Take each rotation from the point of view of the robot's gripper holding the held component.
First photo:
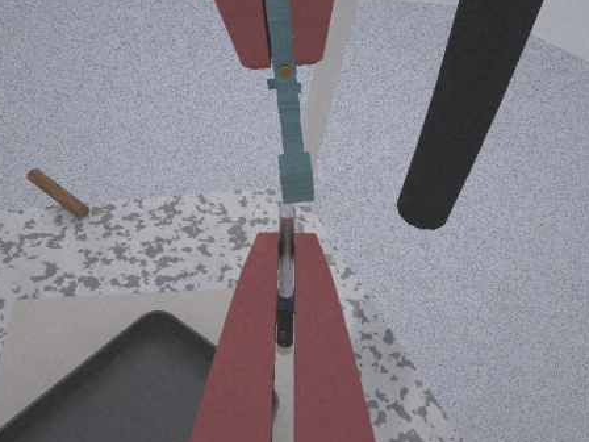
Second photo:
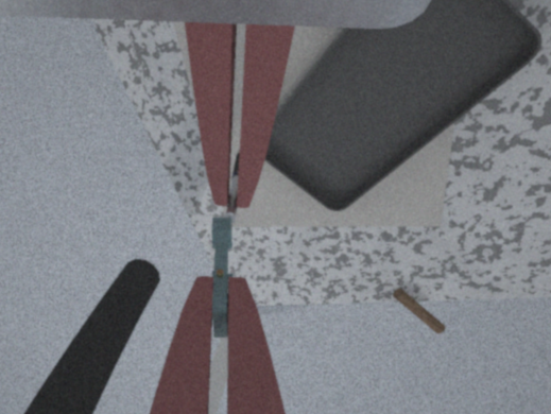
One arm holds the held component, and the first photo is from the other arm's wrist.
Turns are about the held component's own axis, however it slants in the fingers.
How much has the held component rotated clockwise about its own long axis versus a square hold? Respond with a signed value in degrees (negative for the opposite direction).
-3.2
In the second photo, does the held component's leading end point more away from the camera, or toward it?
Away
